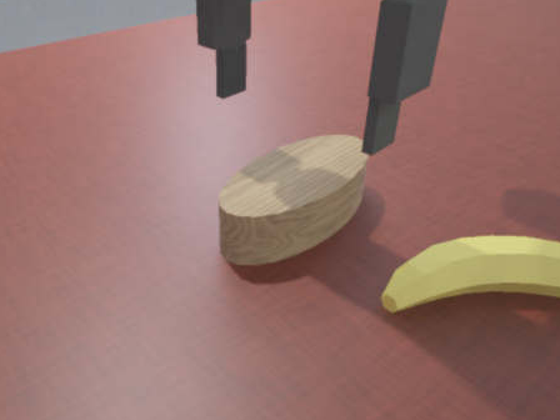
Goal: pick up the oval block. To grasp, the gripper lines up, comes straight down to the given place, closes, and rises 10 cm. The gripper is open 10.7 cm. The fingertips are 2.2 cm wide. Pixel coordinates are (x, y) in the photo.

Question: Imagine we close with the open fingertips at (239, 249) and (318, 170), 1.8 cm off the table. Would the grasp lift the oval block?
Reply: No
